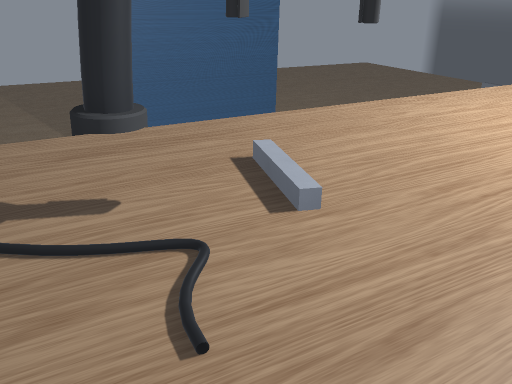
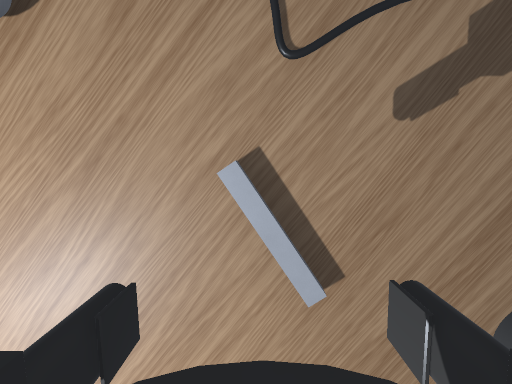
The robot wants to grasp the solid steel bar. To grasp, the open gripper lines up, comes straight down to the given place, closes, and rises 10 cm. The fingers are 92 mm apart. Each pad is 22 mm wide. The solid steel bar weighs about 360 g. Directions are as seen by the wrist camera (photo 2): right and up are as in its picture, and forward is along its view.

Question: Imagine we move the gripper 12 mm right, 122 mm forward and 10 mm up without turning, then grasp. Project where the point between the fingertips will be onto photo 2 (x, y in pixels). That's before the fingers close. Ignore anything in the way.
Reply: (273, 231)

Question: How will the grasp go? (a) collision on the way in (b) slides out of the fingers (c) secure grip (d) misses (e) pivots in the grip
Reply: c
